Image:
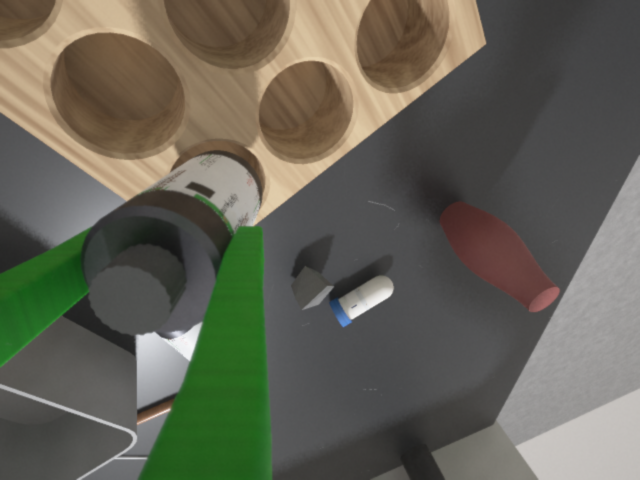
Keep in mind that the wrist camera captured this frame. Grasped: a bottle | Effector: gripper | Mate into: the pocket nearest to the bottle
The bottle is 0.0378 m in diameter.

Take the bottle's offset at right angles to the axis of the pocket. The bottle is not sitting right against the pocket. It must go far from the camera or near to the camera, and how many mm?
Far from the camera, by 6.4 mm.
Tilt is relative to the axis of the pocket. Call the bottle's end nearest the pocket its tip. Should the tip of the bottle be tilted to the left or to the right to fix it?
The tip should be tilted to the left.
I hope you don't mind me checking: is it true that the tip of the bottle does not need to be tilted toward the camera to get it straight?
No
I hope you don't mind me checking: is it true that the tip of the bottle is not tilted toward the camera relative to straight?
Yes
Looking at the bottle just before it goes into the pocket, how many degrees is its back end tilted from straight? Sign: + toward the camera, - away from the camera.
+20°
